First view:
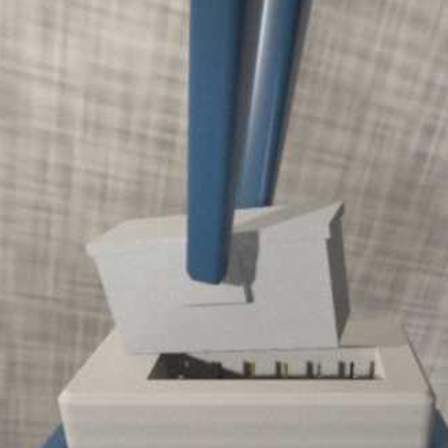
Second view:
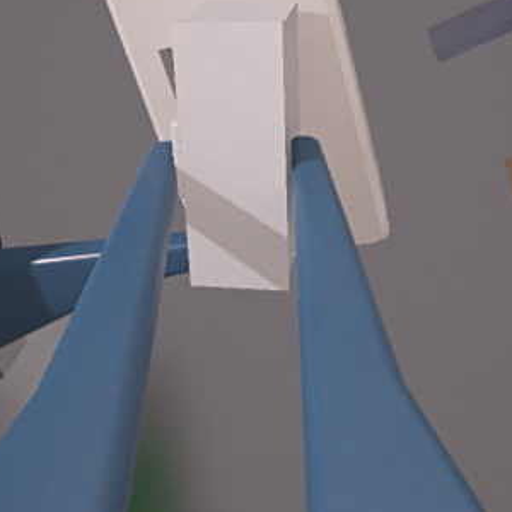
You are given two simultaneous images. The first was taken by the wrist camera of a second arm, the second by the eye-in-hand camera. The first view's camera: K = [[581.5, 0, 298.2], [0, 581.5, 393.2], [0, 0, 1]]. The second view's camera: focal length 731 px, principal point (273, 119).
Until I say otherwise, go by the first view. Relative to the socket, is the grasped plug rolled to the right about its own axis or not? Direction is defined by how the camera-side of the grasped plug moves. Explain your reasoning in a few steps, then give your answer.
Across its leading end, its midline runs from (142, 337) to (344, 330)
Matched to the socket, that would run from (135, 347) to (345, 320)
So it's rolled about 13° to the left
=> No
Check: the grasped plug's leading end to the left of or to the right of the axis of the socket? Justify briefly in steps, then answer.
Leading end at (239, 334), socket at (268, 361)
Gap along the axis ≈ 3.0 mm
Pushed straight in, it lands at (239, 349)
Its miss has a component of 28.1 px to the left
Scale that way ≈ 5.56 px/mm
Offset = 28.1 / 5.56 = 5.1 mm
=> Left
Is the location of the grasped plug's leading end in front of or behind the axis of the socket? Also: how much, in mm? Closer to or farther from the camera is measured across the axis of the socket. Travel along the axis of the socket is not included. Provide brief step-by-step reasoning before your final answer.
The first view: leading end at (239, 334), socket at (268, 361)
The second view: leading end at (256, 116), socket at (235, 143)
Let g be the gap along the axis, d the offset away from the first view's camera, and s the offset to the right in the first view
s ≈ -5.0 mm
In the first view it looks 5.2 mm out along the axis: 0.92 g + 0.4 d + 0.01 s = 5.2
In the second view it looks 2.6 mm across the axis (right is positive): 0.85 d + 0.52 s = 2.6
Solving: g = 3.0 mm, d = 6.1 mm
=> 6.1 mm behind
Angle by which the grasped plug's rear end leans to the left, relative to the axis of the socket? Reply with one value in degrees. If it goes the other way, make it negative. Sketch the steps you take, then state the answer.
Leading end at (239, 334)
10 mm back along its center line: (228, 281)
If it were straight, that would be at (236, 280)
The difference has a component of 8.2 px to the left
At about 5.77 px/mm, that's 8.2 / 5.77 = 1.4 mm
Its rear end leans asin(1.4 / 10) = 8° that way, so its leading end points to the right
=> 8
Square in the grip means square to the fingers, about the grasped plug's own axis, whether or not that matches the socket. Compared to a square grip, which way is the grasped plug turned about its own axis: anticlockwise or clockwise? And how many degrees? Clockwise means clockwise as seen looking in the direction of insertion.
1° clockwise
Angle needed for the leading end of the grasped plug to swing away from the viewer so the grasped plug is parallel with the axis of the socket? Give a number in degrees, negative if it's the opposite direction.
-3
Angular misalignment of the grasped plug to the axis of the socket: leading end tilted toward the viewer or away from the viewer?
Away
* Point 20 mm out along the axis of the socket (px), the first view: (265, 247)
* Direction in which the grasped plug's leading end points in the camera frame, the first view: [0.14, 0.86, 0.50]
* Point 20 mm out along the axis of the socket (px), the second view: (222, 206)
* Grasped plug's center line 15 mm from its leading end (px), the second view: (240, 149)
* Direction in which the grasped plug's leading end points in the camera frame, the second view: [0.14, -0.33, 0.93]
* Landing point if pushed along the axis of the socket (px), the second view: (257, 108)
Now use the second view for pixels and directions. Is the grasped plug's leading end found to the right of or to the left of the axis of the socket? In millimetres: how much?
2.8 mm right
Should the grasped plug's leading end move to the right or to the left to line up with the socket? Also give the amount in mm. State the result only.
2.8 mm left
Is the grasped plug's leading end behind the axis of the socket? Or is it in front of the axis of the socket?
In front
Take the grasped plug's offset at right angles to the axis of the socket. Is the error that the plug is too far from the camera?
No
